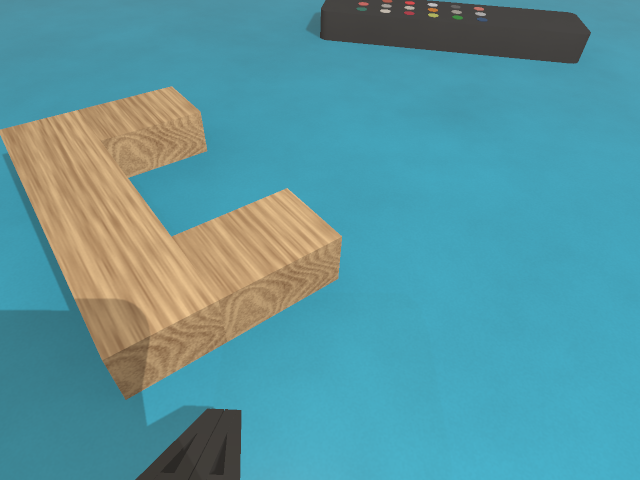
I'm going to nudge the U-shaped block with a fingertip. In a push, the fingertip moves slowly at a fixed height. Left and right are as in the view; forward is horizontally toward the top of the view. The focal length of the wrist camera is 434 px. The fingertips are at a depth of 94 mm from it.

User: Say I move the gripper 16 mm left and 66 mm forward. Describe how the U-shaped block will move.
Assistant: It slides, and turns counterclockwise by about 10° (seen from above).

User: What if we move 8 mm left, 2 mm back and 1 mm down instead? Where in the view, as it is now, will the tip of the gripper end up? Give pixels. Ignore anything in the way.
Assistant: (185, 446)

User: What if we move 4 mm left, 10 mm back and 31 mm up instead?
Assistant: (164, 417)

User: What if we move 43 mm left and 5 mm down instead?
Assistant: (33, 444)

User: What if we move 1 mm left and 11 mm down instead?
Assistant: (227, 455)

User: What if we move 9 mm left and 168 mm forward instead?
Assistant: (259, 91)
